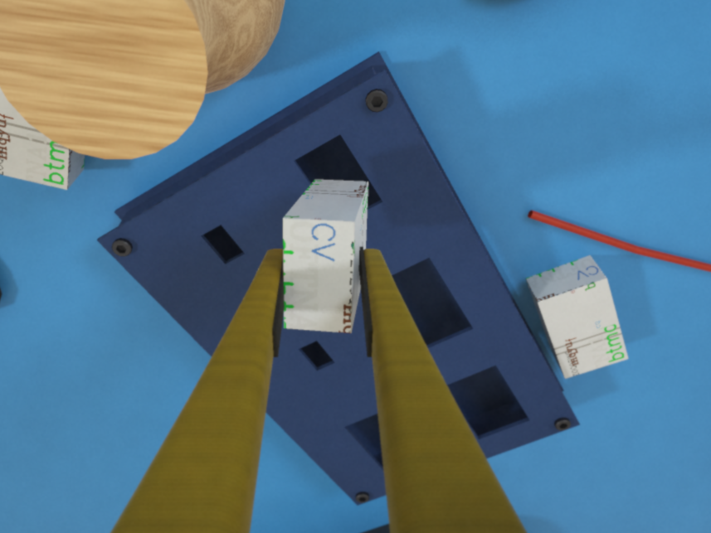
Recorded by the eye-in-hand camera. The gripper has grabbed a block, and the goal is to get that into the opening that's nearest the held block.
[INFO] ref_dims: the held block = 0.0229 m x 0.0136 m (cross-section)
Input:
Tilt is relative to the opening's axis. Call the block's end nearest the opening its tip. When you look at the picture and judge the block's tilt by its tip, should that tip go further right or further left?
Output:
The tip should go further left.
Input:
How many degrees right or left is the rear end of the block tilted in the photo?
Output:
7° left.
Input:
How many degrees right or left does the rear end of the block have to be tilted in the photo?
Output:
7° right.
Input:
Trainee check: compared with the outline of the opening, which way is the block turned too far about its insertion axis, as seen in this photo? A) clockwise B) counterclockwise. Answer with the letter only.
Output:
A
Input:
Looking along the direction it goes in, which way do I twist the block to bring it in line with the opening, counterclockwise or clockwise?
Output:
Twist it 31° counterclockwise.
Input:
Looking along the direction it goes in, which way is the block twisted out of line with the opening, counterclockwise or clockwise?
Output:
It's twisted 31° clockwise out of line.
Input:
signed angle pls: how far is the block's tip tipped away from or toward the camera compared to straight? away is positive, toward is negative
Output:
+16°
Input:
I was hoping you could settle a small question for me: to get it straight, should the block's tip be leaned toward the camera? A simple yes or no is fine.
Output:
Yes
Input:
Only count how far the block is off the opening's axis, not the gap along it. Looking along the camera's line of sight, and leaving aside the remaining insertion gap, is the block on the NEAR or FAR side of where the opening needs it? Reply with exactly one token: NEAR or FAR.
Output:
FAR
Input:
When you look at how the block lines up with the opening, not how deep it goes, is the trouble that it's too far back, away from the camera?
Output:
Yes
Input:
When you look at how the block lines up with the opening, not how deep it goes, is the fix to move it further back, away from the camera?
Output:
No
